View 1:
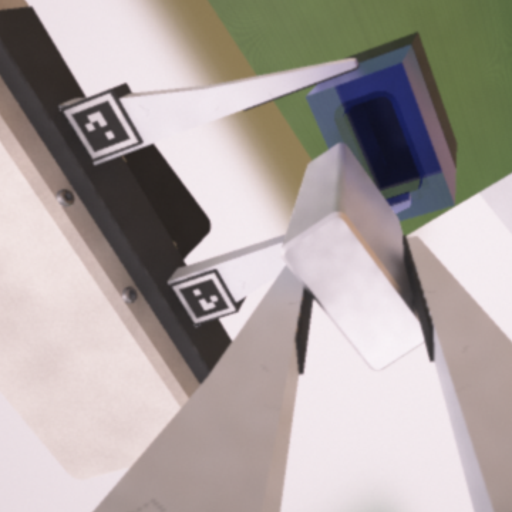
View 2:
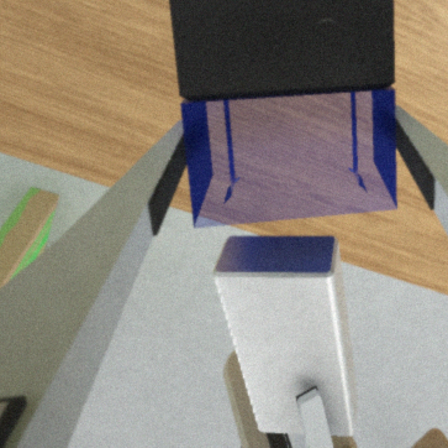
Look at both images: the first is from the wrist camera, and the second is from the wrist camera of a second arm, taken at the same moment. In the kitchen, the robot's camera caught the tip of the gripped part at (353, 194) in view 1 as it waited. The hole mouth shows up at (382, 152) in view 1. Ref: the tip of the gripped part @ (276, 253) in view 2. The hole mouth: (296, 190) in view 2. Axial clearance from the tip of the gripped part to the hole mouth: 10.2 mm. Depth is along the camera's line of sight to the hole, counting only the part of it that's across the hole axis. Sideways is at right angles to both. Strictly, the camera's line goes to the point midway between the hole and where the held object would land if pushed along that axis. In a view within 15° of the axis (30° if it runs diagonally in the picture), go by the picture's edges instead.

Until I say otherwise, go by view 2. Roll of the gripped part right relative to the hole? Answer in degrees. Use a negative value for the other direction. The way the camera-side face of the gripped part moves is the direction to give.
-13

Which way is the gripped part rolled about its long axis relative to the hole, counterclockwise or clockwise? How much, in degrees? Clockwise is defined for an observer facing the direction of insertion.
counterclockwise, 13°

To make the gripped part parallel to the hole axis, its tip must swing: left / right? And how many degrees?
right, 5°

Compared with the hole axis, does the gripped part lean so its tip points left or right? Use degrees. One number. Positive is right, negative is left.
-5

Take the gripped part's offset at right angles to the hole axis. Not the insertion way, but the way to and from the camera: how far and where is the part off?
8 mm too close to the camera

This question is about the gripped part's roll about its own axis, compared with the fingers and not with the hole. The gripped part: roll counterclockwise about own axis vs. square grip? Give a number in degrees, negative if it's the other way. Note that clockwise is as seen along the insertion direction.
31

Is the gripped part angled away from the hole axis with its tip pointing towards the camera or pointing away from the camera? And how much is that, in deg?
towards, 14°

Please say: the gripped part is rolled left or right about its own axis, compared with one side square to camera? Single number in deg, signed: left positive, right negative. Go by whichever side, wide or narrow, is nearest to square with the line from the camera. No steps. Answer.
21

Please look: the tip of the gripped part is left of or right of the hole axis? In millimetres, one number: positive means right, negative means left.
-5

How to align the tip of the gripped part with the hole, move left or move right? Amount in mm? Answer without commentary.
right, 5 mm
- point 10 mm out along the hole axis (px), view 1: (376, 166)
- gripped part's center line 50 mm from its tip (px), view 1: (357, 274)
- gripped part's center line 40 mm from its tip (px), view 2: (300, 369)
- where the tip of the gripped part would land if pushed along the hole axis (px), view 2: (273, 209)
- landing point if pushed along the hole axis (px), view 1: (360, 178)

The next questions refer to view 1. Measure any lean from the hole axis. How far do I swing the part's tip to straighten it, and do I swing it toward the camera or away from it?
13°, toward the camera

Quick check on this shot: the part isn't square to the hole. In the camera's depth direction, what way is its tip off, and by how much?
Away from the camera, 13°
